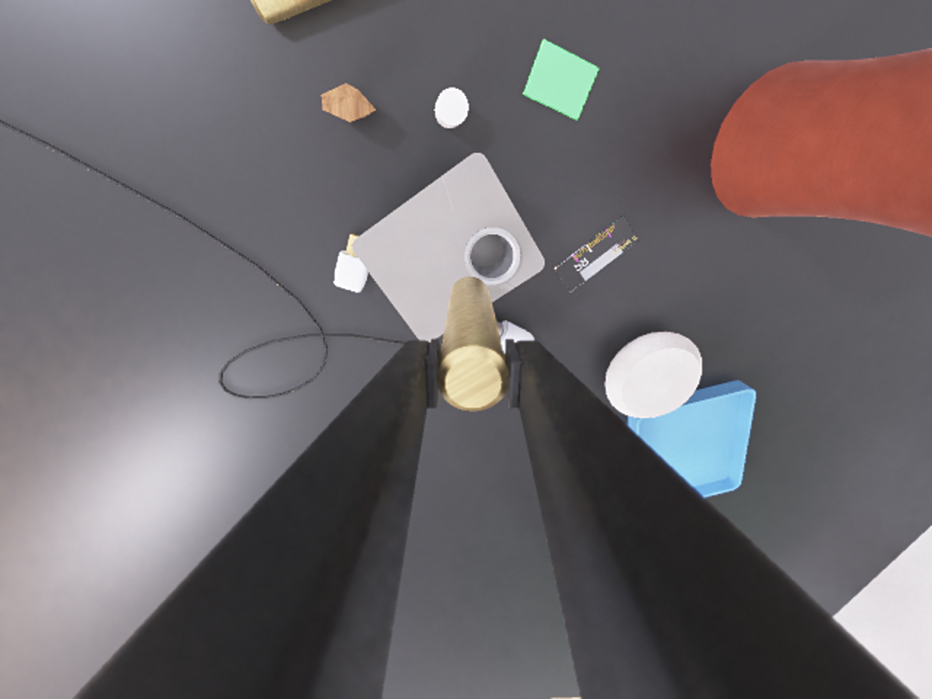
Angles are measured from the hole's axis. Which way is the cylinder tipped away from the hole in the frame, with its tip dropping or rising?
rising
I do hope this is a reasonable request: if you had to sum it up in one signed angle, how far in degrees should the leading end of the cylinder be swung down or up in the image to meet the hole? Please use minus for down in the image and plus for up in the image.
-2°
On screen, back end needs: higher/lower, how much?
Higher, 2°
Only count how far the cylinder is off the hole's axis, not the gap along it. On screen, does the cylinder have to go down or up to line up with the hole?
Up
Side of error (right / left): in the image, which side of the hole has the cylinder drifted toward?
Left
